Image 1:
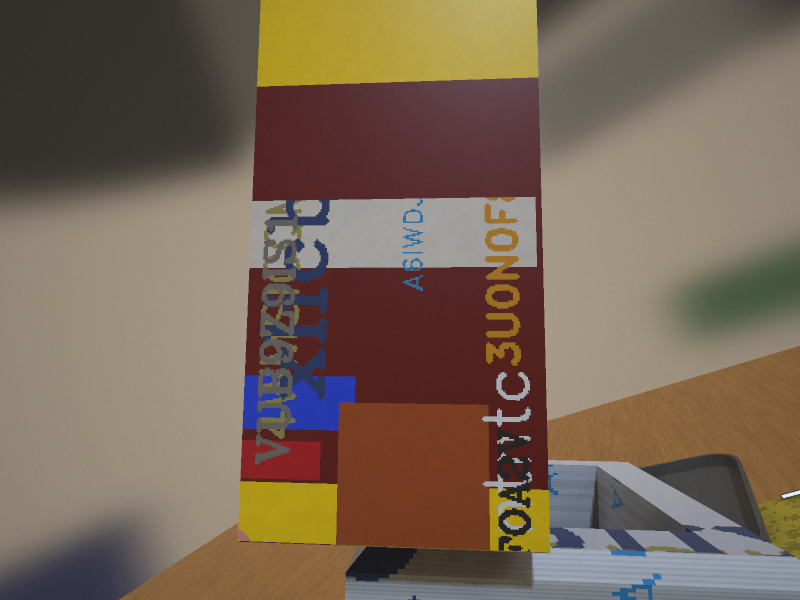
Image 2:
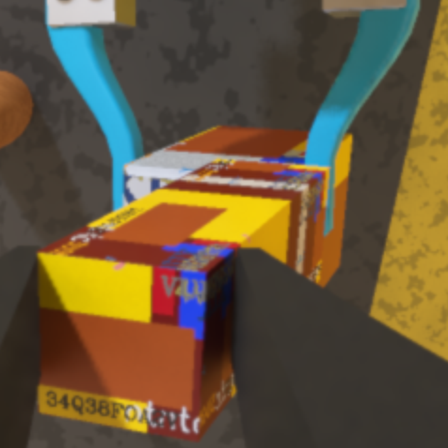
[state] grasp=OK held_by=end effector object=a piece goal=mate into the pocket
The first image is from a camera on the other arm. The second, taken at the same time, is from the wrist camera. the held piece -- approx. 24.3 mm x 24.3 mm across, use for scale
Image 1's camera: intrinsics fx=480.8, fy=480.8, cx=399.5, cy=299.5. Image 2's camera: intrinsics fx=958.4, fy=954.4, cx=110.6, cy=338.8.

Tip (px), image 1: [401, 500]
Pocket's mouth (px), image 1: [521, 488]
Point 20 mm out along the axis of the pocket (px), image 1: [518, 327]
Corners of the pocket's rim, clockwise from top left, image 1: [416, 461], [596, 465], [692, 532], [406, 522]
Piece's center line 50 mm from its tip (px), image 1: [404, 43]
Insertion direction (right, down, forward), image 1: [-0.01, 0.99, -0.11]
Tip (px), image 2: [268, 218]
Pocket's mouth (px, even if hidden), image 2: [205, 263]
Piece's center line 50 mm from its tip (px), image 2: [199, 277]
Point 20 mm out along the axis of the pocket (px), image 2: [177, 286]
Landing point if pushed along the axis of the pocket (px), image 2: [270, 217]
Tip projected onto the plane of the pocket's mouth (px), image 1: [401, 517]

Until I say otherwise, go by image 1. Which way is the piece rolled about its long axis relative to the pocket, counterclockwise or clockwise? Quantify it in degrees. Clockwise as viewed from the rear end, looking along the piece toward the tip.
0°

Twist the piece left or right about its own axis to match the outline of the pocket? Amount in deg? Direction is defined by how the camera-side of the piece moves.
0°

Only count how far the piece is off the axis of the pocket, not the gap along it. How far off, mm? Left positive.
13.4 mm

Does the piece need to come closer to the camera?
No.

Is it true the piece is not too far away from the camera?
Yes
